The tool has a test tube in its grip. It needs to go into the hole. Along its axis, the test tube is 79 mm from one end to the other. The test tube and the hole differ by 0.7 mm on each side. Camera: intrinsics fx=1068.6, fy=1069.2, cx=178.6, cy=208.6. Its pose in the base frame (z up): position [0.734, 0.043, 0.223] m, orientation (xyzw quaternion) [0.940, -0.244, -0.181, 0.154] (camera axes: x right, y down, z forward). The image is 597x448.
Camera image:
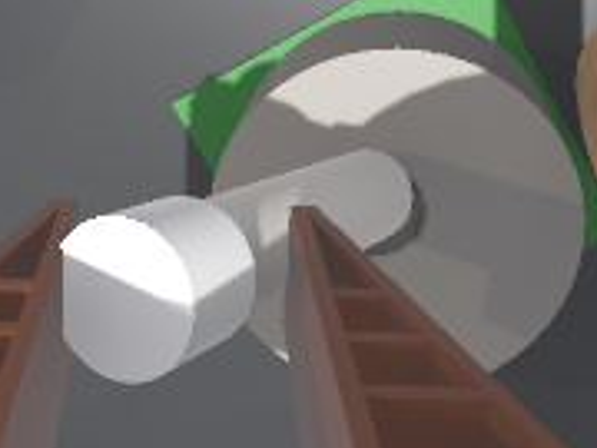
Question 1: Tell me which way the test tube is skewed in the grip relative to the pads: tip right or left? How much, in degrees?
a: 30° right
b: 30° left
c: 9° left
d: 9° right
a
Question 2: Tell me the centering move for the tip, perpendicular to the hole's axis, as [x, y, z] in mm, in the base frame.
[-2.1, -5.7, 0.2]
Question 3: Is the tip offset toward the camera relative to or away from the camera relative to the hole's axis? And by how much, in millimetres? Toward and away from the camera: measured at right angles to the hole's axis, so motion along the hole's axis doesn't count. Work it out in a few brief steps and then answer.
Tip at [369, 194], hole at [375, 213]
Gap along the axis ≈ 6.9 mm
Pushed straight in, it lands at [371, 181]
Its miss has a component of 31.0 px toward the camera
Scale that way ≈ 5.23 px/mm
Offset = 31.0 / 5.23 = 5.9 mm
=> toward, 5.9 mm
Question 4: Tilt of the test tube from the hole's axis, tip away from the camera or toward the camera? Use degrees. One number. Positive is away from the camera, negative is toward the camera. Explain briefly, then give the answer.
Tip at [369, 194]
50 mm back along its center line: [238, 250]
If it were straight, that would be at [359, 319]
The difference has a component of 48.5 px toward the camera
At about 6.9 px/mm, that's 48.5 / 6.9 = 7.0 mm
Its tail end leans asin(7.0 / 50) = 8° that way, so its tip points away from the camera
=> 8
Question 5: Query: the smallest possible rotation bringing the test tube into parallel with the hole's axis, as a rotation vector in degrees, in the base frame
[17, 12, -1]
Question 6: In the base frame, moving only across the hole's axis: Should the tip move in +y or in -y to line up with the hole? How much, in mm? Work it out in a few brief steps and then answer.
Move right ≈ 1.3 mm, along [0.84, -0.53, -0.07]
Move away from the camera ≈ 5.9 mm, along [-0.53, -0.85, 0.05]
y: 1.3 × -0.53 + 5.9 × -0.85 = -5.7 mm
=> -y, 5.7 mm
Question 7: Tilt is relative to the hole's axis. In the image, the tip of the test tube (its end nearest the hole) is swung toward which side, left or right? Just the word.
right
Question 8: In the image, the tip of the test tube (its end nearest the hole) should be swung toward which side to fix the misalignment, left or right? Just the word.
left
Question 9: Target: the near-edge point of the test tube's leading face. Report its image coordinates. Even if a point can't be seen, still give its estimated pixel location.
[375, 154]
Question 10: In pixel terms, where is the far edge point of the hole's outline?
[372, 256]
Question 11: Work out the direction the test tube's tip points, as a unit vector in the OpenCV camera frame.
[0.50, -0.16, 0.85]
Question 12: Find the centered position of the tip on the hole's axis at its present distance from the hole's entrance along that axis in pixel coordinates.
[374, 226]
